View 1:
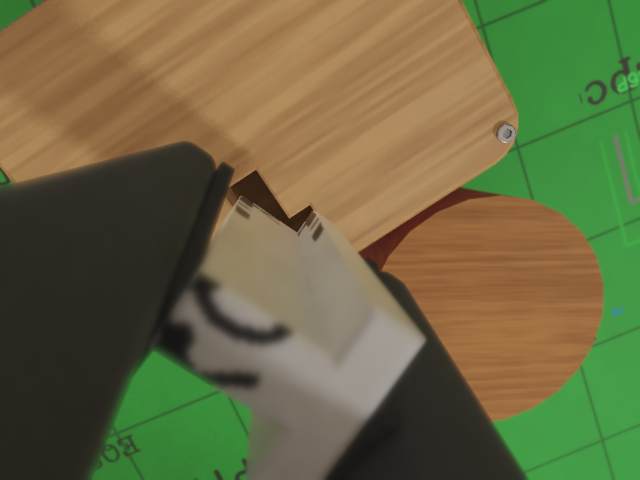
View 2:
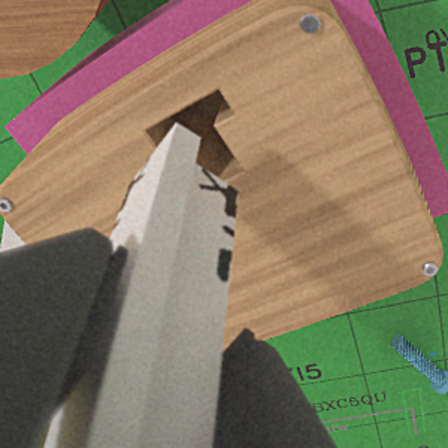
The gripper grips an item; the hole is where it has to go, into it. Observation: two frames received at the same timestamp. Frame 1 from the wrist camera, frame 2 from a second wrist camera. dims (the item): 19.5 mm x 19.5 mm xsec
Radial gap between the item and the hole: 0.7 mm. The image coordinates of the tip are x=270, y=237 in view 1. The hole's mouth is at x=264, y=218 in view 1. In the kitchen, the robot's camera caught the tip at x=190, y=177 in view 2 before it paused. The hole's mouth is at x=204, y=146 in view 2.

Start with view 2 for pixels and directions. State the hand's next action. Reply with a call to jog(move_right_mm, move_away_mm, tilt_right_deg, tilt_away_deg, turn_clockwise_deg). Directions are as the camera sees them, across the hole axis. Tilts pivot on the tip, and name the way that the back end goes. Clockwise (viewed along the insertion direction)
jog(0.6, -0.2, -4, -6, 22)
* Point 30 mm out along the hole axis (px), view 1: x=269, y=257
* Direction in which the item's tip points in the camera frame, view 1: [-0.08, -0.16, 0.98]
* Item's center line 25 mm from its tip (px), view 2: x=173, y=256
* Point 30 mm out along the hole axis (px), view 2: x=182, y=210
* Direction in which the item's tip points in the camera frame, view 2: [0.10, -0.75, 0.66]
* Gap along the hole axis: 16.2 mm
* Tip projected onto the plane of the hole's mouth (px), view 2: x=201, y=146
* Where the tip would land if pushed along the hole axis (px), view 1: x=267, y=218
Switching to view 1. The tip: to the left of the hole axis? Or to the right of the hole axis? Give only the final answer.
Right
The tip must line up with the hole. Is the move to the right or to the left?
Left
